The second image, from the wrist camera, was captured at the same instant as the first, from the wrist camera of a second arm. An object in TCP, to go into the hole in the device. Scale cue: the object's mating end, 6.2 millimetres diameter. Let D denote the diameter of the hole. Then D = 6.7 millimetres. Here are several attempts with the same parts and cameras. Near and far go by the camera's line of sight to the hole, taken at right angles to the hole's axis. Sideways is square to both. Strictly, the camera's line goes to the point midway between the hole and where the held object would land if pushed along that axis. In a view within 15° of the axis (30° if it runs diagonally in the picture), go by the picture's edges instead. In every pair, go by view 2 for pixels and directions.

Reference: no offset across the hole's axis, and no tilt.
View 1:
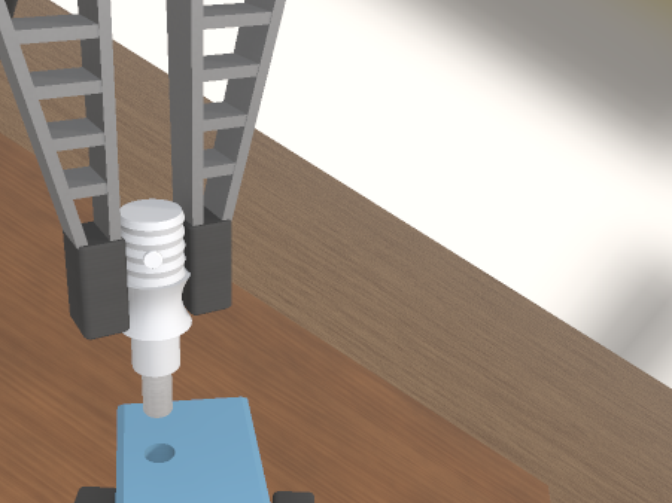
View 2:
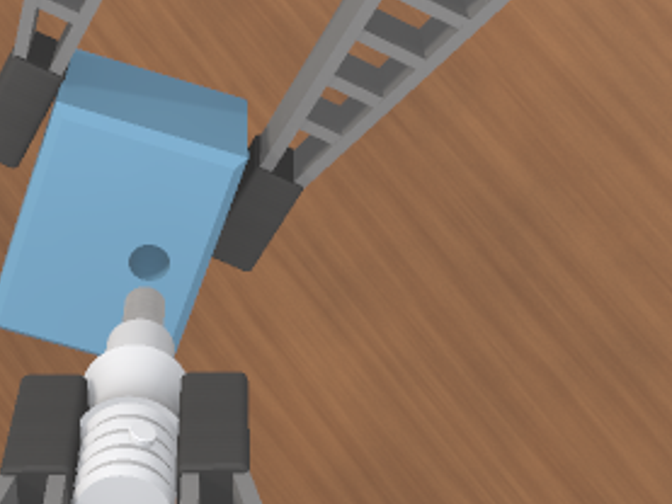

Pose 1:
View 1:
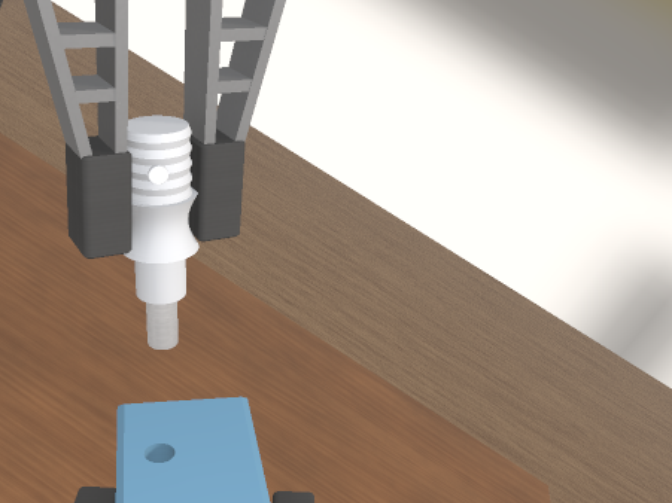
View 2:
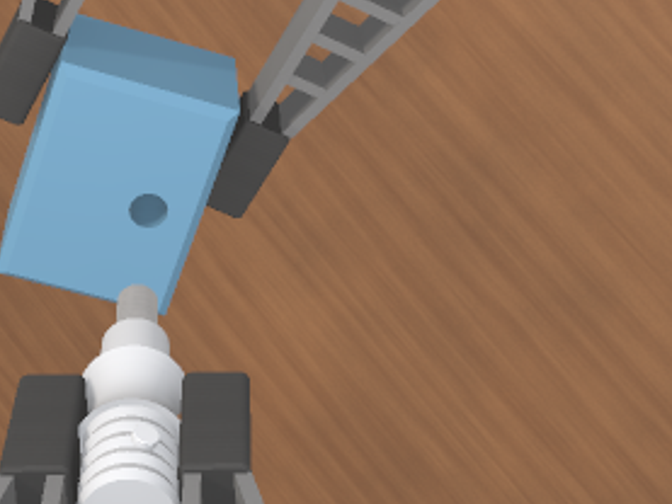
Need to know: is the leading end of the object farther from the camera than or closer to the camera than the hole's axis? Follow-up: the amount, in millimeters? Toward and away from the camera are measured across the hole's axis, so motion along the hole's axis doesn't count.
Closer, 1.2 mm

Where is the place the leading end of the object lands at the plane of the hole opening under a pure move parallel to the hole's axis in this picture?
(141, 204)

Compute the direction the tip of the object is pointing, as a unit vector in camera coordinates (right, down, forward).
[-0.02, -0.36, 0.93]

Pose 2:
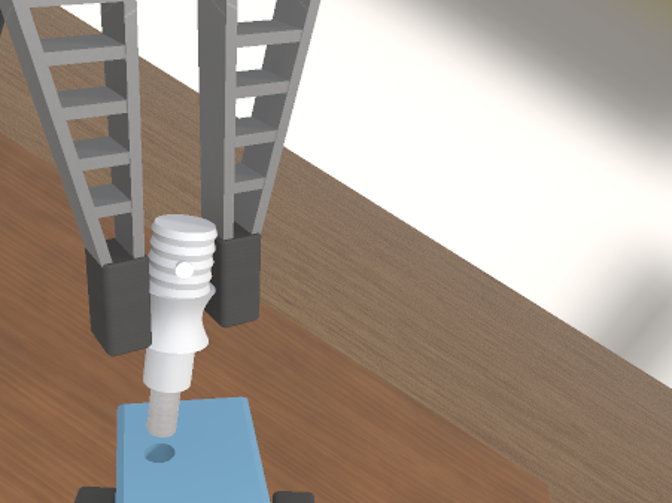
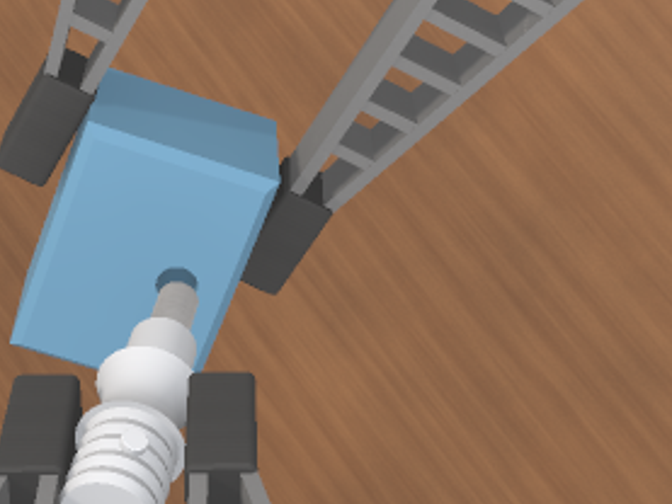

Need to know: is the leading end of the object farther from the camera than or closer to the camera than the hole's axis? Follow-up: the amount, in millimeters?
Closer, 3.4 mm

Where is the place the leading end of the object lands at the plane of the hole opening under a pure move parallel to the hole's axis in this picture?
(180, 267)

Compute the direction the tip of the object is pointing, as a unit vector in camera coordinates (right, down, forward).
[0.18, -0.38, 0.91]

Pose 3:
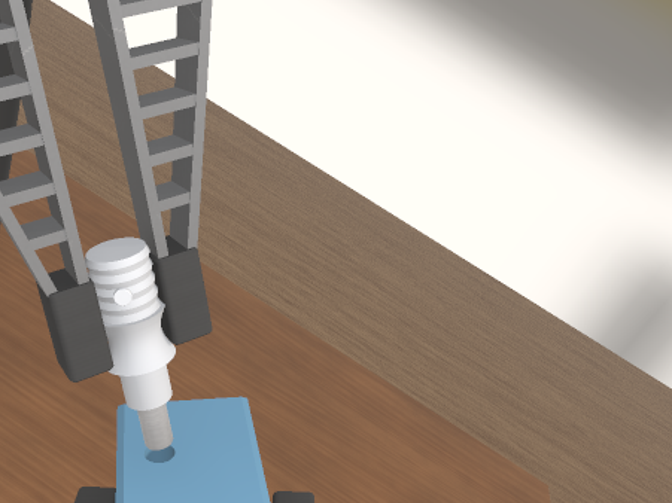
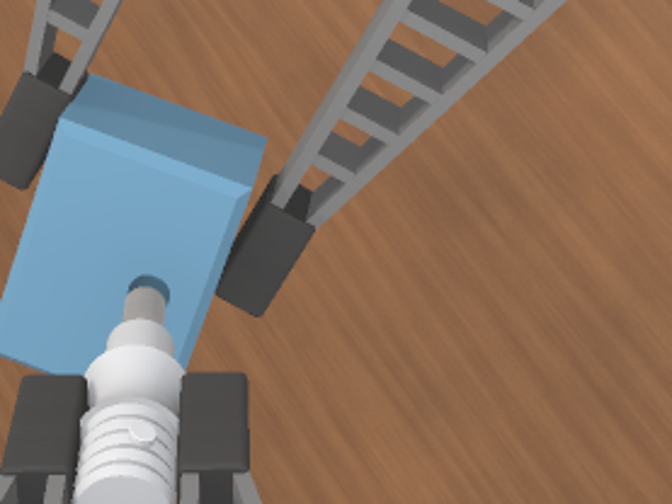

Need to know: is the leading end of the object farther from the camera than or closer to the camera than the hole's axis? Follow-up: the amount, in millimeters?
Closer, 0.1 mm

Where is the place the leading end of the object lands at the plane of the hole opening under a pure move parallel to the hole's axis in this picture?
(149, 293)

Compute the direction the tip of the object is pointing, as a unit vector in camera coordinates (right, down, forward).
[0.02, -0.34, 0.94]

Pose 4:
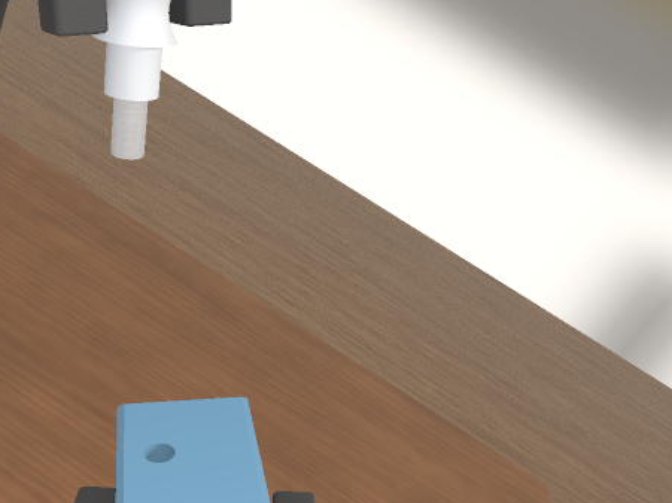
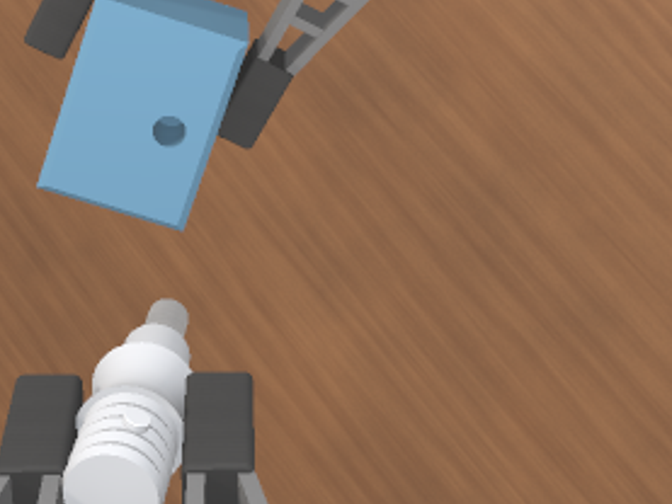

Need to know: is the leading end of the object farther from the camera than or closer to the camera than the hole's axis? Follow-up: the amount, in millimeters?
Farther, 3.2 mm

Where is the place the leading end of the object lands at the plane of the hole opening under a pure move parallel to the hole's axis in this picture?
(184, 148)

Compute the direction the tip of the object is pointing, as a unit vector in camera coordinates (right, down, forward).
[0.13, -0.24, 0.96]
